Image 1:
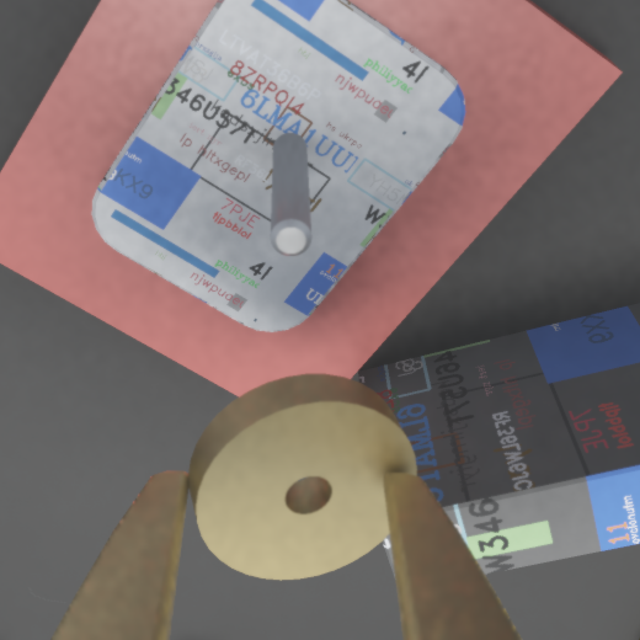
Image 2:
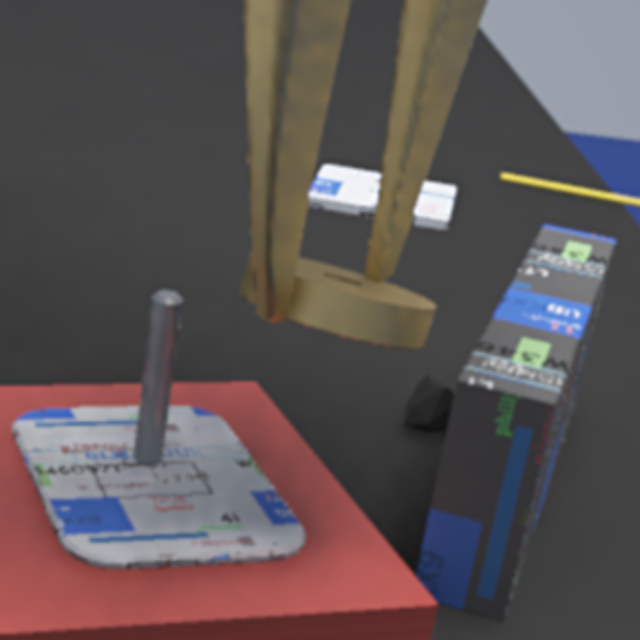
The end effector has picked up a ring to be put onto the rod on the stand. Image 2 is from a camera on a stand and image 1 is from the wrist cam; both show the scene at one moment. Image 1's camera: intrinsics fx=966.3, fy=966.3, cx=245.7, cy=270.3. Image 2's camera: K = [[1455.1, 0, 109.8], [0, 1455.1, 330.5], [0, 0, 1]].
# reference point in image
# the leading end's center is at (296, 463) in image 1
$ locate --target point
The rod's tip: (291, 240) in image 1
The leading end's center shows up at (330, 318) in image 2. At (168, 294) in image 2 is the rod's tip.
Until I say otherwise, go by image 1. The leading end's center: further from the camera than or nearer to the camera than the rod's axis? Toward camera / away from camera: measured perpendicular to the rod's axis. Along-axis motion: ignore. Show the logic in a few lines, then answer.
Image 1: leading end at (296, 463), rod at (291, 240)
Image 2: leading end at (330, 318), rod at (168, 294)
Let g be the gap along the axis, d the offset away from image 1's camera, and s the offset to the right in image 1
s ≈ 0.3 mm
In image 1 it looks 38.5 mm out along the axis: 0.45 g + 0.89 d = 38.5
In image 2 it looks -0.8 mm out along the axis: 0.94 g - 0.2 d + 0.29 s = -0.8
Solving: g = 7.5 mm, d = 39.5 mm
Answer: further

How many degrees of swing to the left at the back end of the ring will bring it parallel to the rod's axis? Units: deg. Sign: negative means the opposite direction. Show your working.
Leading end at (296, 463)
10 mm back along its center line: (311, 502)
If it were straight, that would be at (296, 503)
The difference has a component of 15.1 px to the right
At about 6.13 px/mm, that's 15.1 / 6.13 = 2.5 mm
Its back end leans asin(2.5 / 10) = 14° that way, so its leading end points to the left
Answer: 14
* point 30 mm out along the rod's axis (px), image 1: (292, 343)
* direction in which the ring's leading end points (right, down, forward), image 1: [-0.21, -0.47, 0.86]
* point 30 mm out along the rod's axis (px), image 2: (185, 159)
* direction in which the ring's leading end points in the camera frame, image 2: [-0.26, 0.95, 0.19]
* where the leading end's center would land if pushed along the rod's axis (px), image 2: (324, 353)
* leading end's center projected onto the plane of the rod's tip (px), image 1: (295, 436)

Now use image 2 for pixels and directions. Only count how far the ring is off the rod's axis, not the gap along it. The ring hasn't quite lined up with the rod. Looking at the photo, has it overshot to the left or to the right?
It has overshot to the right.

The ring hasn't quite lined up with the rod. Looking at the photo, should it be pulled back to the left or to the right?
It should be pulled back to the left.
